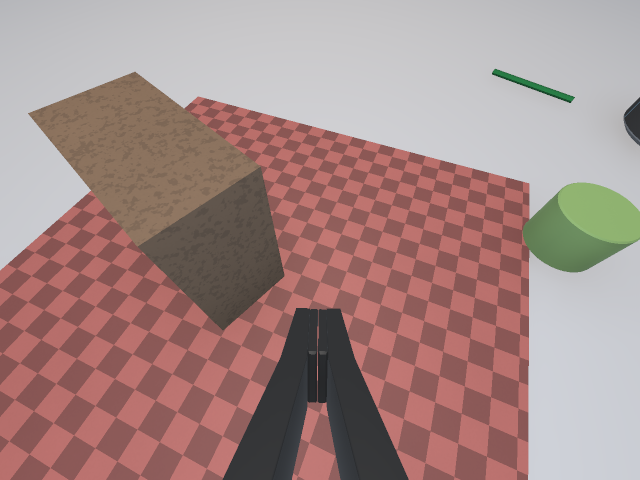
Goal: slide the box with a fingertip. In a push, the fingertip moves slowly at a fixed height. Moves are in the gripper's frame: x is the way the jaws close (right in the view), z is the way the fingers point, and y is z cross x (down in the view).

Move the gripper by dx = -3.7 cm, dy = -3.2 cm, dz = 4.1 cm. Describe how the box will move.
It slides, and turns counterclockwise by about 10° (seen from above).

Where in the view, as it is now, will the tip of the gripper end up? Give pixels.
(228, 202)

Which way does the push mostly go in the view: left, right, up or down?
up
